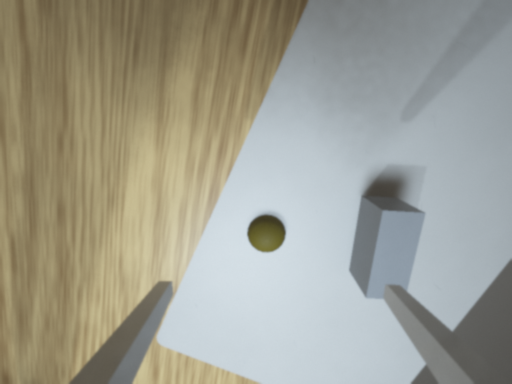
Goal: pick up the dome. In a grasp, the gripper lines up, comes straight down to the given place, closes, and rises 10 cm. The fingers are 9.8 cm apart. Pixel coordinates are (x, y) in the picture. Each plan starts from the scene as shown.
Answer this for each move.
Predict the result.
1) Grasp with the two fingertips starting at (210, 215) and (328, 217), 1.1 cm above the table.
The fingers miss it, and close on air.
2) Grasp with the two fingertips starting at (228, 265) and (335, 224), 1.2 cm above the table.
It slips out as the fingers close.
